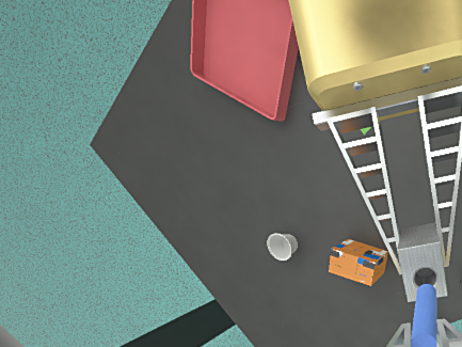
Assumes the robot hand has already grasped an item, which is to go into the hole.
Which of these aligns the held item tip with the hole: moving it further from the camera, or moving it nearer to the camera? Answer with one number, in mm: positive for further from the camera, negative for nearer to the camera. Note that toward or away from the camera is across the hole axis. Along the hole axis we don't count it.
-3.3

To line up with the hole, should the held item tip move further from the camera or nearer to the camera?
nearer

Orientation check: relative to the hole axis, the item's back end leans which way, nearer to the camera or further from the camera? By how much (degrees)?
further, 3°

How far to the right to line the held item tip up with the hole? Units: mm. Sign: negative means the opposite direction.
-0.1

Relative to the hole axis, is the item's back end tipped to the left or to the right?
left

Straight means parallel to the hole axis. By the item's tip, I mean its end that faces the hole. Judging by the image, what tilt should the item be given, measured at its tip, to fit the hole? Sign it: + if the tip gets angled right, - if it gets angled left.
-3°
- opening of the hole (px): (425, 279)
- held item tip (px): (426, 293)
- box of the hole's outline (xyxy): [414, 268, 436, 289]
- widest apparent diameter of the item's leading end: 20 px
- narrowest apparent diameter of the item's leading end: 18 px
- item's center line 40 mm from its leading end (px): (424, 336)
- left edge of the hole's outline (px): (414, 279)
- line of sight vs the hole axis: 20°
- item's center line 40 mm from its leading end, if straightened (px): (429, 331)
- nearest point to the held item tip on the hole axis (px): (425, 287)
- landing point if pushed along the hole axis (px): (426, 284)
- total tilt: 5°
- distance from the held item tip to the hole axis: 3.3 mm
